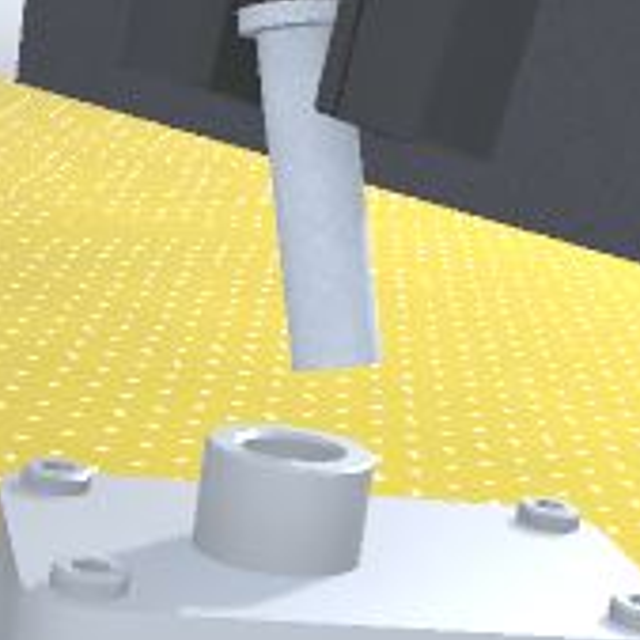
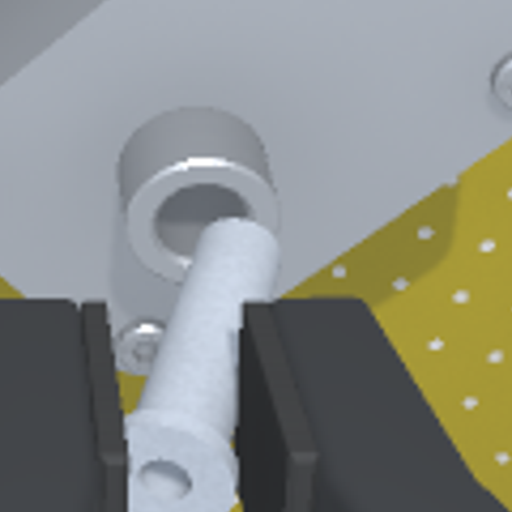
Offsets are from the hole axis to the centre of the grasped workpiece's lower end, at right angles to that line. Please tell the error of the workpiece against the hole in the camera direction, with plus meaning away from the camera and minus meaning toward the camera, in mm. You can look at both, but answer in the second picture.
-1.6 mm
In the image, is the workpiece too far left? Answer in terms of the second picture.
No
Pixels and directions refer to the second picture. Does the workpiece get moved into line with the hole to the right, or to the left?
left
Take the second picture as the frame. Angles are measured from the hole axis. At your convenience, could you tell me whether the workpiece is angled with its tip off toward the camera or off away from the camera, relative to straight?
Away
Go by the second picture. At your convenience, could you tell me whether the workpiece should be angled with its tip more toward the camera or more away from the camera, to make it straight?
Toward
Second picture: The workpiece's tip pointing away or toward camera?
away
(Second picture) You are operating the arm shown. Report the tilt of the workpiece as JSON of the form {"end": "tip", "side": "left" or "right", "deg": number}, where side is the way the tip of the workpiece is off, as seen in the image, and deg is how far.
{"end": "tip", "side": "right", "deg": 16.8}
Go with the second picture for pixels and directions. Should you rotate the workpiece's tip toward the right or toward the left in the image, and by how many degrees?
Toward the left, 16.8°
